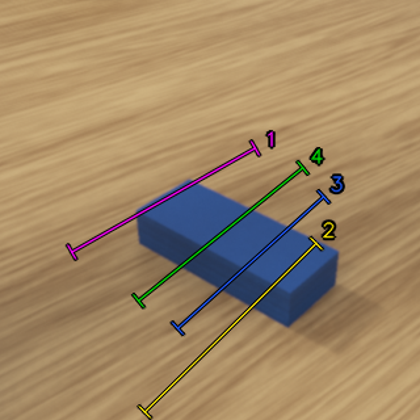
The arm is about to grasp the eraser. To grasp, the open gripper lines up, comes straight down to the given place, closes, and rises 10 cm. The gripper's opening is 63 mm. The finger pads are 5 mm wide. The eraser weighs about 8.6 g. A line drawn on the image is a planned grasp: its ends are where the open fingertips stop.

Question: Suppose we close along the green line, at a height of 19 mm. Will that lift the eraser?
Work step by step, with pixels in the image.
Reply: Open fingertips: (138, 300) and (302, 167)
Way in: clear.
Between the pads: nothing. They close 9 mm short of it.
Answer: No
